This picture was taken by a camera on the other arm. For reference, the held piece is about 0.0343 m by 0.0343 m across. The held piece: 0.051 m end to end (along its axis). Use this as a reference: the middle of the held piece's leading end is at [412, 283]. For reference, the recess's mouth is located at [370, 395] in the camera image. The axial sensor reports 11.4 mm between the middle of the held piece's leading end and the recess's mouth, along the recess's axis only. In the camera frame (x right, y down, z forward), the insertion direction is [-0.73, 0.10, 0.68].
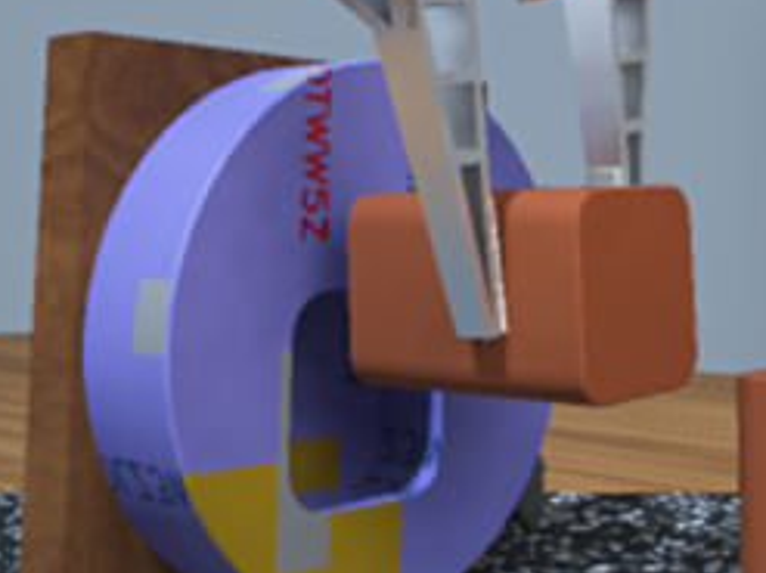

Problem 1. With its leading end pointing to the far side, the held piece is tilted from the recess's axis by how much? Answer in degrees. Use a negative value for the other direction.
-2
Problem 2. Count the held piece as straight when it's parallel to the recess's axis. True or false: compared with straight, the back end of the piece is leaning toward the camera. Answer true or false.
false
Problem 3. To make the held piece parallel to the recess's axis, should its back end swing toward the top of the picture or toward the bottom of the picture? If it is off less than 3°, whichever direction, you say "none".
none
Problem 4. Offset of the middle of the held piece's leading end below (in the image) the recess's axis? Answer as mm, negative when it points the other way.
-21
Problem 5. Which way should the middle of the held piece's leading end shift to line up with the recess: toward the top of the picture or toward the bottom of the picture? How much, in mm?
21 mm down
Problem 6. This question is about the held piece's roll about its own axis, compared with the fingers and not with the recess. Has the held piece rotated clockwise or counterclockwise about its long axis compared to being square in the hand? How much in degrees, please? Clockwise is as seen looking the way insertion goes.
6° clockwise
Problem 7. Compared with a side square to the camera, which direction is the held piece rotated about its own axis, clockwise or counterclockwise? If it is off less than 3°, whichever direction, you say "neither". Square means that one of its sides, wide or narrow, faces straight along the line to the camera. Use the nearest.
Counterclockwise
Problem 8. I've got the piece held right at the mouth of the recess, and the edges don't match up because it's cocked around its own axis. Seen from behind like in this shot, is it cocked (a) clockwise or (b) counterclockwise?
b
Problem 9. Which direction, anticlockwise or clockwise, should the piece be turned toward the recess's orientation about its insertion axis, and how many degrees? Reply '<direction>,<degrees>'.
clockwise,3
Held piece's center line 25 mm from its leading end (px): [516, 286]
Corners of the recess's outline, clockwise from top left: [292, 291], [443, 286], [440, 491], [286, 520]
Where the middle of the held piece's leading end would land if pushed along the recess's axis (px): [370, 281]
